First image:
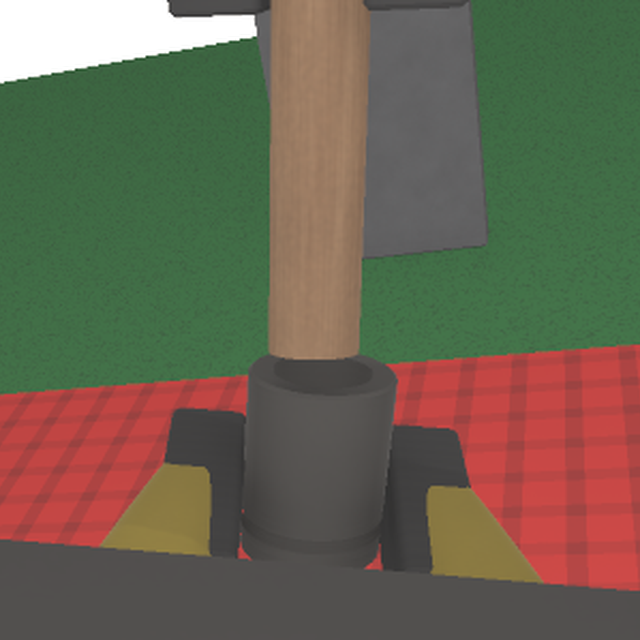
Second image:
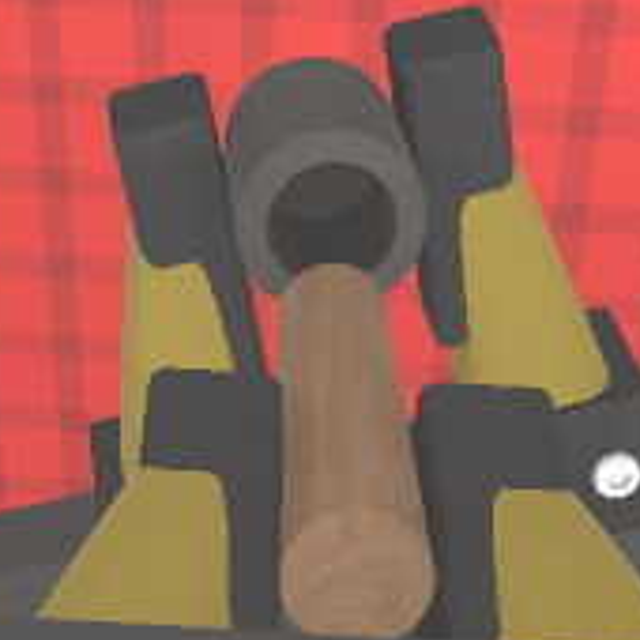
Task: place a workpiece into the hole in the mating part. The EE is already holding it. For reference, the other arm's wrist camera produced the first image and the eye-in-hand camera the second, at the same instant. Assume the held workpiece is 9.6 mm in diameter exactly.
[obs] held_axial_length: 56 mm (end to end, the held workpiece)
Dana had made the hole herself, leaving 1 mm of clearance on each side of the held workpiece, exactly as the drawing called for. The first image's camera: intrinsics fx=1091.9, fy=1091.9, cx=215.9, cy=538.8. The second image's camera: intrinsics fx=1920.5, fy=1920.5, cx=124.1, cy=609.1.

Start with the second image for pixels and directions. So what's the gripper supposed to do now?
Swing the workpiece's rear end 2.3° right and 7.9° away from the camera, pivoting on its leading end. Move the workpiece 2.0 mm right and 6.5 mm toward the camera. Then push it straight in.
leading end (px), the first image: (313, 351)
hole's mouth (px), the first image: (323, 370)
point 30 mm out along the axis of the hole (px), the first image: (346, 87)
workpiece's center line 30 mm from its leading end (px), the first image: (320, 44)
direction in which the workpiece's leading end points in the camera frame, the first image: [0.01, 0.94, 0.34]
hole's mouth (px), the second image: (332, 225)
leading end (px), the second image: (331, 316)
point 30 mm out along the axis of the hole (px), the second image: (371, 370)
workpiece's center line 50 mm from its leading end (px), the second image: (352, 539)
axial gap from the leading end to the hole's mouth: 4.3 mm
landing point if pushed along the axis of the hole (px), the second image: (327, 296)
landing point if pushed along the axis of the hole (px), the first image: (310, 390)
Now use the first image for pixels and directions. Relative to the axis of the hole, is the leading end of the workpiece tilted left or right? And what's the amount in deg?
right, 3.2°
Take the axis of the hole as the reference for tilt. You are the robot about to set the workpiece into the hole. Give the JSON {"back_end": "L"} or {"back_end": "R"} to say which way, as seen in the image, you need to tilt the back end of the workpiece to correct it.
{"back_end": "R"}
